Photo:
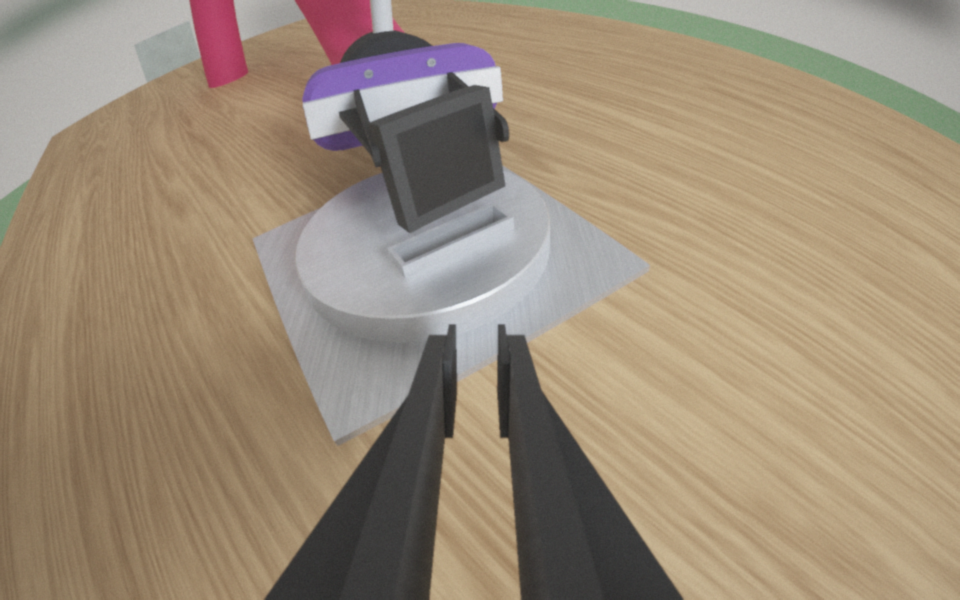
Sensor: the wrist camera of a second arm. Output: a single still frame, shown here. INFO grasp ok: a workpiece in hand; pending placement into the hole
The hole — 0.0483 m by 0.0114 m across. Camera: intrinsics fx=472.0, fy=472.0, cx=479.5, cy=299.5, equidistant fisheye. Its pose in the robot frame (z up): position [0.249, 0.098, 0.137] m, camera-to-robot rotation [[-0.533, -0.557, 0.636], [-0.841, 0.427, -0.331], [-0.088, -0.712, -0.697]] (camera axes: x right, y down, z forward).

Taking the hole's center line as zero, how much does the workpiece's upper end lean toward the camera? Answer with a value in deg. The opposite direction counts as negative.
-5
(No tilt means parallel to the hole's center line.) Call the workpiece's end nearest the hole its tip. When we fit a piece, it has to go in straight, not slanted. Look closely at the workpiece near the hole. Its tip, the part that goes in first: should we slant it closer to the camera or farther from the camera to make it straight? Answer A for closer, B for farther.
B
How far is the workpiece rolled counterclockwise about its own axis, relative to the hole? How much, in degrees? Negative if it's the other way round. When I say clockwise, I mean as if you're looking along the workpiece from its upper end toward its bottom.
4
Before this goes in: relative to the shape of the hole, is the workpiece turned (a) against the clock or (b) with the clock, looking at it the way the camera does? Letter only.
a
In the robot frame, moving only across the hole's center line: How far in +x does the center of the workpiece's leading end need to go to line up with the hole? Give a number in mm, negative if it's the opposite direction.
-3.8
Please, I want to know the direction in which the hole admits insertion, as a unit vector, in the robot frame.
[0.00, 0.00, -1.00]
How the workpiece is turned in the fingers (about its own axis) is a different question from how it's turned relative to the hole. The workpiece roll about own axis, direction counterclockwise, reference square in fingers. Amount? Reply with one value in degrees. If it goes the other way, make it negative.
18
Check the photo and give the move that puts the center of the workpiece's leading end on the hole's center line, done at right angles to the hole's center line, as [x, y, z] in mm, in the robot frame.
[-3.8, 4.5, 0.0]
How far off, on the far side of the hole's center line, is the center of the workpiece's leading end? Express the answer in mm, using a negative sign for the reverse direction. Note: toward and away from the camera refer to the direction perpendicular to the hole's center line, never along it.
5.3
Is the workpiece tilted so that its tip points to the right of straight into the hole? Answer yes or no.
yes
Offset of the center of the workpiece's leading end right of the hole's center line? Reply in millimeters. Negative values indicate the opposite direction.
2.4
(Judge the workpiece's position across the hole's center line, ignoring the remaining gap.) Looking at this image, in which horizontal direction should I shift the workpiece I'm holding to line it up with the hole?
To the left.
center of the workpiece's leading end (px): x=453, y=204
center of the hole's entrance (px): x=451, y=232
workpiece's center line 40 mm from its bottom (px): x=432, y=112
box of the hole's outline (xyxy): [392, 205, 507, 262]
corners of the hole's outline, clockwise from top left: x=392, y=248, x=492, y=205, x=507, y=216, x=404, y=262
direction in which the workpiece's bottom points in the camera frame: [0.16, 0.76, 0.63]
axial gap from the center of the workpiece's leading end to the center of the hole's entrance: 9.5 mm
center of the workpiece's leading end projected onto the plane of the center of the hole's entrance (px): x=456, y=223
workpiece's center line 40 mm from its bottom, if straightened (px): x=440, y=114
